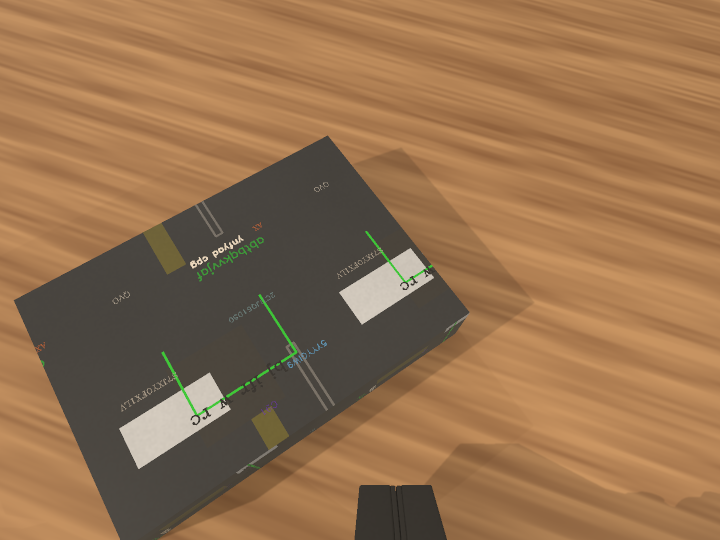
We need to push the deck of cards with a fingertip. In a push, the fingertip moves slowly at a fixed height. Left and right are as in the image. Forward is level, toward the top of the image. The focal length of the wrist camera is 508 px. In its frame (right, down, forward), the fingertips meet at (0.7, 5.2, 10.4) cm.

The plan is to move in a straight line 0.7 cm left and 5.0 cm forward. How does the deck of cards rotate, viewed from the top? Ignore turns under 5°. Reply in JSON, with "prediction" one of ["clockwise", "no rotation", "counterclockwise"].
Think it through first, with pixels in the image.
The push goes from (392, 522) to (359, 293).
In the image, it goes mostly up.
The center of mass is at (249, 318).
The push's line passes right of the center of mass.
Pushing up, right of the center of mass, turns it counterclockwise.
Answer: {"prediction": "counterclockwise"}

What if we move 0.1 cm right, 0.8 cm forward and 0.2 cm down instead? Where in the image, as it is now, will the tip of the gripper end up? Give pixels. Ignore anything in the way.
(397, 481)

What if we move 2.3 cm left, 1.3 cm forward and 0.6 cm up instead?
(281, 451)
